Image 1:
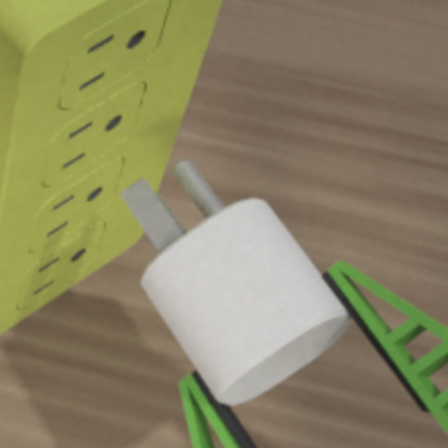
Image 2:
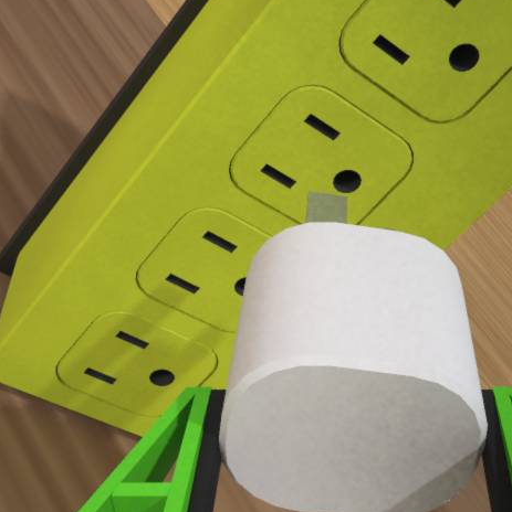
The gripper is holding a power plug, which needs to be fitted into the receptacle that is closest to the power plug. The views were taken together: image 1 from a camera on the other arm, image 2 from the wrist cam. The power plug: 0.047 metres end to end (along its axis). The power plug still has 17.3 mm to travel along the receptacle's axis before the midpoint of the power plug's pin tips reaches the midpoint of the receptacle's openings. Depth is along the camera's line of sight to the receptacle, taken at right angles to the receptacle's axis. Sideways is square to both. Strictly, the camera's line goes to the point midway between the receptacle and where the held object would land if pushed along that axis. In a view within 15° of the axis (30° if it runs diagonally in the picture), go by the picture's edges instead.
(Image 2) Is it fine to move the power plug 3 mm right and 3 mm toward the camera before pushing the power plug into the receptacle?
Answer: No. That move goes the wrong way. Tilt the power plug's back end 6° right and 6° away from the camera, pivoting on its tip. Twist it 30° clockwise, as seen from its back end. Shift the power plug 3 mm left and 3 mm toward the camera. Then push it straight in.
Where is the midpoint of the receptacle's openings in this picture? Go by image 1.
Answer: [94, 135]
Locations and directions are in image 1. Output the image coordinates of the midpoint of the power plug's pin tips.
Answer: [158, 179]
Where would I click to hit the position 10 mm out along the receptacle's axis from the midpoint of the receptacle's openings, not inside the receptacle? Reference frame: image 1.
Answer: [123, 166]
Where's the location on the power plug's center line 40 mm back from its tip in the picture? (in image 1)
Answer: [265, 331]
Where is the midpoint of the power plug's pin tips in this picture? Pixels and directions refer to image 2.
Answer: [352, 233]
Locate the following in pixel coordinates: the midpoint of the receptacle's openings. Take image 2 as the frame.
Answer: [322, 166]
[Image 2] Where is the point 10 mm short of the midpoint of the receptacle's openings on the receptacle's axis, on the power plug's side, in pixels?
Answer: [327, 198]
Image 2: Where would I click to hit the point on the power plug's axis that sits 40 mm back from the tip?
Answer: [352, 404]
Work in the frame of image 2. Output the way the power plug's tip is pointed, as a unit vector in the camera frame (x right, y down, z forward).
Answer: [0.00, -0.54, 0.84]
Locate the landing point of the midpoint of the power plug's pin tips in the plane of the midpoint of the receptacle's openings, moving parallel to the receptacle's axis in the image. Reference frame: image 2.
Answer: [340, 175]
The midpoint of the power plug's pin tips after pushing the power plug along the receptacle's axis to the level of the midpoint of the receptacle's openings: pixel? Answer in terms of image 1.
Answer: [107, 126]
